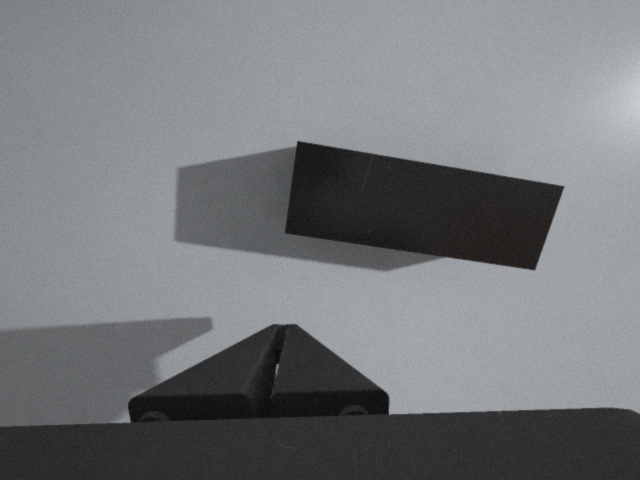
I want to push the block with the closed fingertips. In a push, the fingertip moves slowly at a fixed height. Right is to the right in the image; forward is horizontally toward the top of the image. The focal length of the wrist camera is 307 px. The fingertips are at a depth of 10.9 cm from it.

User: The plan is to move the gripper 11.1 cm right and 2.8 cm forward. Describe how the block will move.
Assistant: It slides along with almost no turn.

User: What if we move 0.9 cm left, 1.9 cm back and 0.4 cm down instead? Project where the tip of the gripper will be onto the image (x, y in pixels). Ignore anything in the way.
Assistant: [263, 369]

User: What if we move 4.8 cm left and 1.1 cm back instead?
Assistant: [150, 360]

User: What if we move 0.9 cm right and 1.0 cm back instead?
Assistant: [308, 353]
